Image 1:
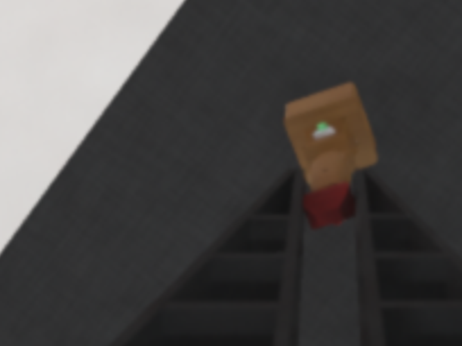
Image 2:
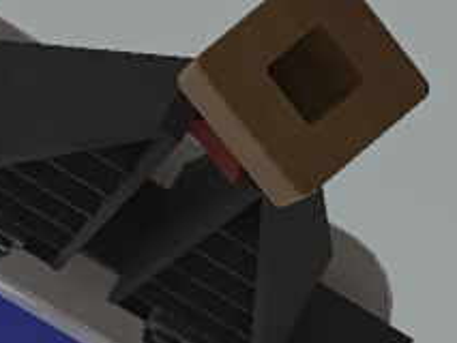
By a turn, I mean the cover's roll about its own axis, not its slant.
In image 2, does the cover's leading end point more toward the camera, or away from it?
toward
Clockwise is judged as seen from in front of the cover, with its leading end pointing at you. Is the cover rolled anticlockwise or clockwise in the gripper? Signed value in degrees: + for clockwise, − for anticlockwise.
20
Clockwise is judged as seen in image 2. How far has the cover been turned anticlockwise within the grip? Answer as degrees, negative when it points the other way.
-20
